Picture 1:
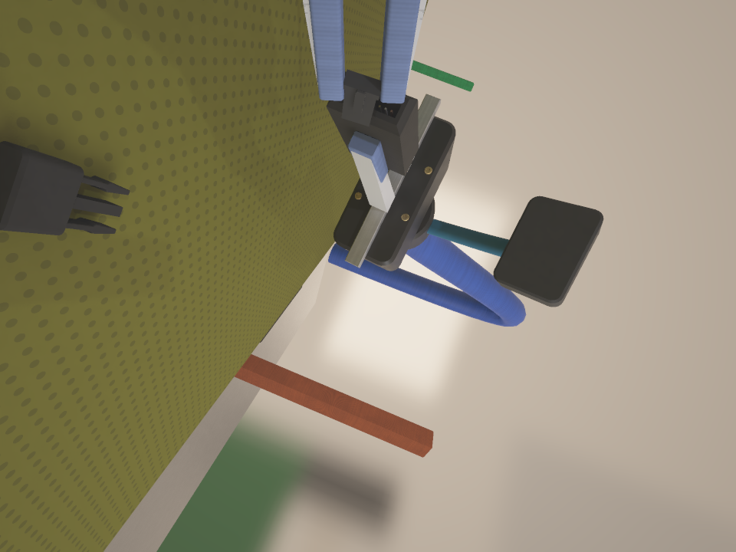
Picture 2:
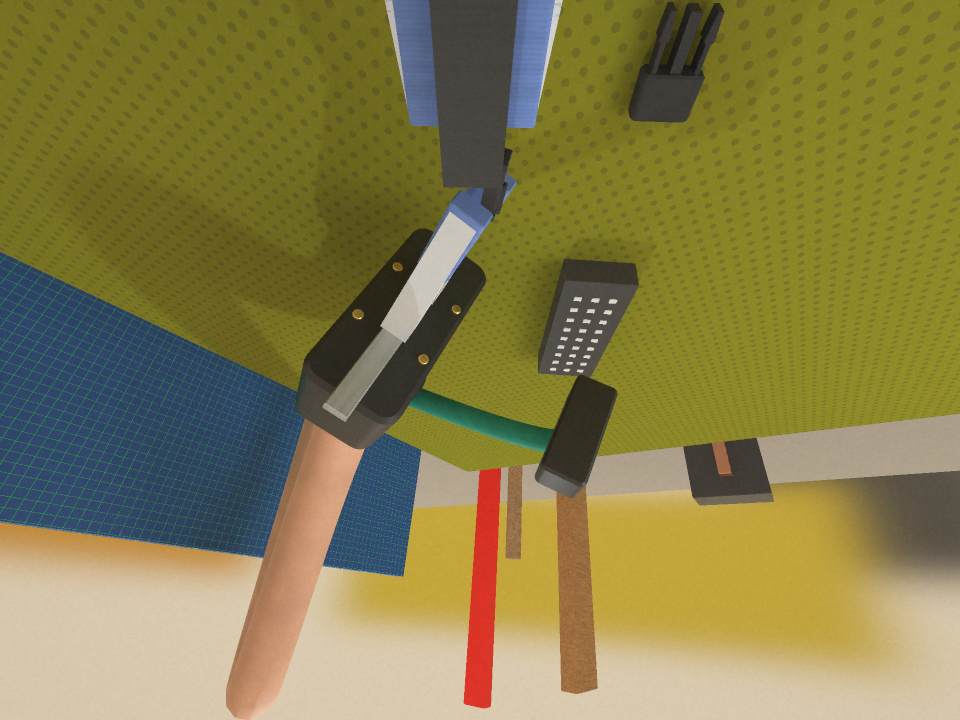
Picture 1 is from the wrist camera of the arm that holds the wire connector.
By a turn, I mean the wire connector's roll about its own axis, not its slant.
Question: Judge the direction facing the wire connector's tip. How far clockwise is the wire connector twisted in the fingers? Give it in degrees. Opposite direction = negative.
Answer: -12
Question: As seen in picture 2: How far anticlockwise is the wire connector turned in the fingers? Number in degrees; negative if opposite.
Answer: 12
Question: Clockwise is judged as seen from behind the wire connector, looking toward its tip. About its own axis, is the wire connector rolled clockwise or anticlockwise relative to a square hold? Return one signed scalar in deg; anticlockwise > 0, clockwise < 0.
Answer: -12
